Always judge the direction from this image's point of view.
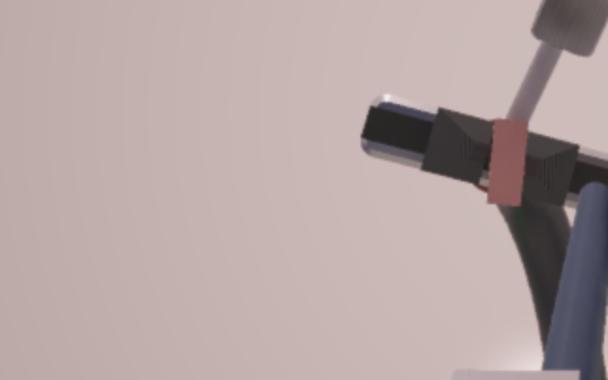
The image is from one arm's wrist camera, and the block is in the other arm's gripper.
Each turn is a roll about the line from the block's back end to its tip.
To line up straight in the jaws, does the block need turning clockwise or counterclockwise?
Clockwise
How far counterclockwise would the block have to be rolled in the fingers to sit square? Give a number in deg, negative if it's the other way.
-10
